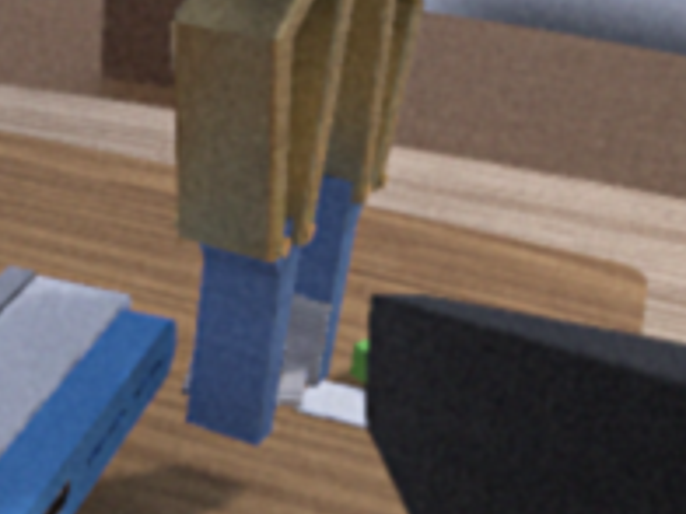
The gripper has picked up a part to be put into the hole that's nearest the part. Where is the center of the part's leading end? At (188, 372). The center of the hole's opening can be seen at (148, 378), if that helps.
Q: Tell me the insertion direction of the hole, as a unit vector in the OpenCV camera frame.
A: [-0.95, -0.19, 0.26]
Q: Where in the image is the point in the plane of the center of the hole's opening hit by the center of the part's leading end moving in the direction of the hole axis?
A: (159, 366)
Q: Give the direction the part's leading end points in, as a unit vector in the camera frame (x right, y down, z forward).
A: [-0.99, -0.10, 0.10]
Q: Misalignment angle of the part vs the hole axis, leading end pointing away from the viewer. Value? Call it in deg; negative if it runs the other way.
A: -9
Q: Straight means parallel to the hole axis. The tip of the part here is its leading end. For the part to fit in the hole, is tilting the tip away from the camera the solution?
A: Yes
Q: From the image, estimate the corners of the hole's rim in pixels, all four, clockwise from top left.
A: (163, 353), (163, 360), (131, 404), (132, 396)
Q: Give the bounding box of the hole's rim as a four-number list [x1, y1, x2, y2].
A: [131, 353, 163, 404]
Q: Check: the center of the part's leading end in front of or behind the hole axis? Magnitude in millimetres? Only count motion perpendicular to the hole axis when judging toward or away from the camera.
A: Hard to tell from this view: probably between 1.0 mm in front and 14.0 mm behind. A closer look or another angle would help.
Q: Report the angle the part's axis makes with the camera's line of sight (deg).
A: 85
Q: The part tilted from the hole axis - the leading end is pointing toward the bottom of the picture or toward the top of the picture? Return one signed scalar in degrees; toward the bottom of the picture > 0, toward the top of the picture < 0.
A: 6
